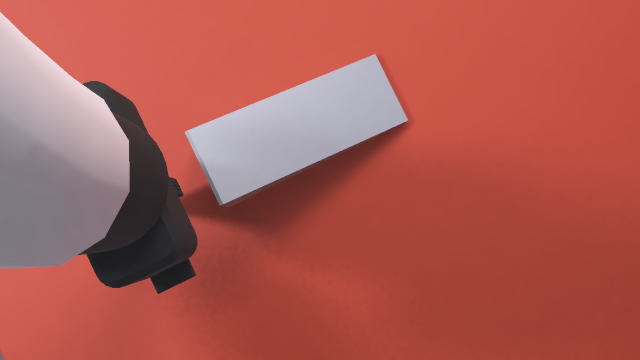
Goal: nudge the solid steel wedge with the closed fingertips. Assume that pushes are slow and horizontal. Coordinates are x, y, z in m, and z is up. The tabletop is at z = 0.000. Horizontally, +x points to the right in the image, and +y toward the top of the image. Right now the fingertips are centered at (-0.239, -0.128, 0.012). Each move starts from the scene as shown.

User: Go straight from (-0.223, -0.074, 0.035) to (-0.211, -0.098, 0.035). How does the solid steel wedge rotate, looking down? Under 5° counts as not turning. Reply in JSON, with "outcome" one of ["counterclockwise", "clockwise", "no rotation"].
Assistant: {"outcome": "counterclockwise"}

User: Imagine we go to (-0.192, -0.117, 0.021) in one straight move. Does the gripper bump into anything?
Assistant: Yes.

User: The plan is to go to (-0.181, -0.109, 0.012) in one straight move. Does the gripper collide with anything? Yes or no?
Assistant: Yes

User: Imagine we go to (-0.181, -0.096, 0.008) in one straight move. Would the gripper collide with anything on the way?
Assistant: Yes
